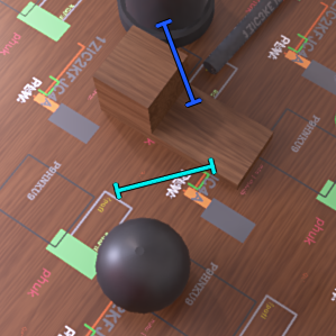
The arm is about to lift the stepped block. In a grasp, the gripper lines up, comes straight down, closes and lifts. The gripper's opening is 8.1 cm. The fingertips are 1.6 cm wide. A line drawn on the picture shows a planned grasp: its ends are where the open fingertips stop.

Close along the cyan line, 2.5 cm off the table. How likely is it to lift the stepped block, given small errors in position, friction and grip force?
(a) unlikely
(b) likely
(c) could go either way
a
